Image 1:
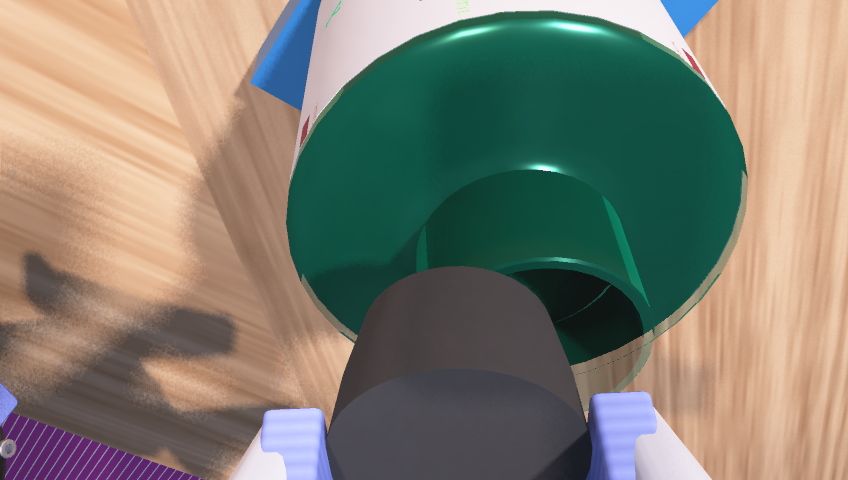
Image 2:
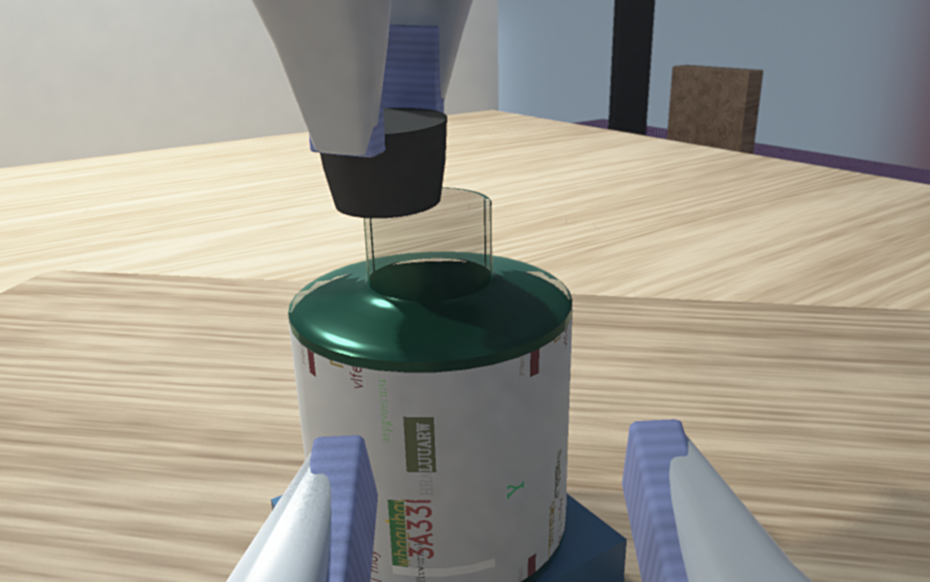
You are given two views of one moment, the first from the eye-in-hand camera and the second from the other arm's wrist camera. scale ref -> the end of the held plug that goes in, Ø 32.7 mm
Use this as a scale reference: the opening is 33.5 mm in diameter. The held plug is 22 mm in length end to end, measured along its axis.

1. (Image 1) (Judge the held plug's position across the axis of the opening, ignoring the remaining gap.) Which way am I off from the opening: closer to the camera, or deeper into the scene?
Closer to the camera.

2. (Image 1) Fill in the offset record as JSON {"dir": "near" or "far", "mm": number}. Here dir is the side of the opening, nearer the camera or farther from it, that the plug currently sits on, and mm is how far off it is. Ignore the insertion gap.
{"dir": "near", "mm": 7.5}

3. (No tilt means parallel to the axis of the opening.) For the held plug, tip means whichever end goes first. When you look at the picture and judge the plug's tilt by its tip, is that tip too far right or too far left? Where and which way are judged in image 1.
The tip is too far right.

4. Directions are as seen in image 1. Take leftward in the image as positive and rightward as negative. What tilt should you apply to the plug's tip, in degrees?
3.0°
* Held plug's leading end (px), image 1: (457, 338)
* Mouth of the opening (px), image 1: (536, 349)
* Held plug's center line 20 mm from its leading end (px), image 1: (458, 447)
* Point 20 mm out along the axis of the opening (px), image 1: (555, 453)
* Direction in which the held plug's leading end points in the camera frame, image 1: [0.03, -0.62, 0.78]
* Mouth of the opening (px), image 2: (427, 202)
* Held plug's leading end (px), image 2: (388, 201)
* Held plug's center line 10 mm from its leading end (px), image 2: (385, 165)
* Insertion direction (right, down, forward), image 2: [0.02, 0.93, 0.37]
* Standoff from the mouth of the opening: 2.9 mm
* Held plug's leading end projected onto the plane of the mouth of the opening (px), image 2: (388, 212)
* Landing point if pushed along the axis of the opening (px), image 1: (456, 324)

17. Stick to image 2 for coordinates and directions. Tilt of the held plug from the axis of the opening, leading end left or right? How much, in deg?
Right, 1.4 degrees
